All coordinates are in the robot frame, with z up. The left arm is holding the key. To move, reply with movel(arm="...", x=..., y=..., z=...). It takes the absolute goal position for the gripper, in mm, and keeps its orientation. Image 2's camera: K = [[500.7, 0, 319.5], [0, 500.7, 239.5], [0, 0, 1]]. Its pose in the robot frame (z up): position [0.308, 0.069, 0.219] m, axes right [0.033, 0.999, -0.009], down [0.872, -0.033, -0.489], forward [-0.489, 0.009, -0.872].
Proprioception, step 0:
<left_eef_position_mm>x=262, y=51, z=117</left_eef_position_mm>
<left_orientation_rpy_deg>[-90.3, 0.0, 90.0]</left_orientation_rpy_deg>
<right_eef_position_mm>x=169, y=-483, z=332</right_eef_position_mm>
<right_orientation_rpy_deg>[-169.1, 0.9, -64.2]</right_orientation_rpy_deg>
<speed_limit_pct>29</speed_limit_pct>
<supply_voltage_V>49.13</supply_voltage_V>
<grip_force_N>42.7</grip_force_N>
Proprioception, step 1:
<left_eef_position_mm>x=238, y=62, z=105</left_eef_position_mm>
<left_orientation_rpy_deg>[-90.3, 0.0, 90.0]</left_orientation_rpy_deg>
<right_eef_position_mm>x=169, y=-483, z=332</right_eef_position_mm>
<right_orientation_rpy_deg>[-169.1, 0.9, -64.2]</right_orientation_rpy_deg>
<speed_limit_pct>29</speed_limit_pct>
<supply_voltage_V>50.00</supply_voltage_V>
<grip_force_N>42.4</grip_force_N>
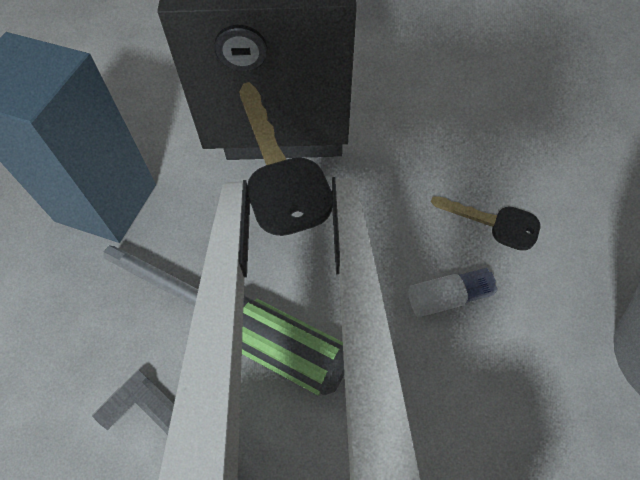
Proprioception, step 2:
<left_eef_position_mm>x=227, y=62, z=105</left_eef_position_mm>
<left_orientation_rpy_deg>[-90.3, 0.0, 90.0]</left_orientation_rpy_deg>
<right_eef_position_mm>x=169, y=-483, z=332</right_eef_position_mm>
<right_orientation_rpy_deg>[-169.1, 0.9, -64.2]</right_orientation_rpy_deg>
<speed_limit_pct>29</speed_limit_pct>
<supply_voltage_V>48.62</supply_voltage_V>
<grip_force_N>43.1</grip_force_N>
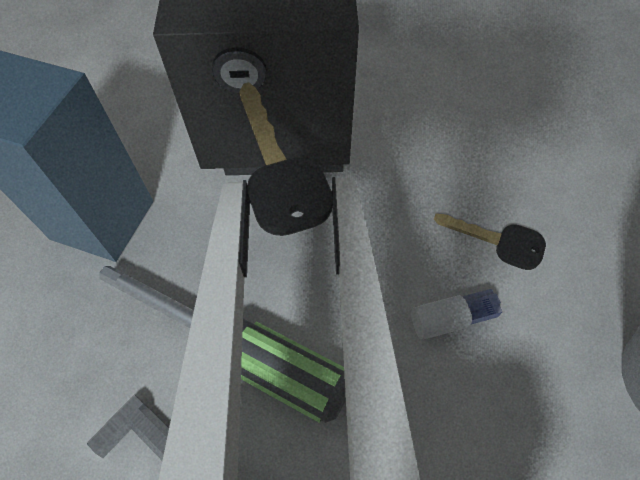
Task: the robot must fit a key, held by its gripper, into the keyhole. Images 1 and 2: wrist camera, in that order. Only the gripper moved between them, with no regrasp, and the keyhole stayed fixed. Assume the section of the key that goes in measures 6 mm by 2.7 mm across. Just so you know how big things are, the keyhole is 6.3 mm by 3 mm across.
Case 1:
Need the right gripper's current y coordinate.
-483 mm

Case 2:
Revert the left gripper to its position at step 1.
movel(arm="left", x=238, y=62, z=105)

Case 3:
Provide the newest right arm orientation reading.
[-169.1, 0.9, -64.2]

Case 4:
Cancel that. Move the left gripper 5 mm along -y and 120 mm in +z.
movel(arm="left", x=227, y=57, z=225)
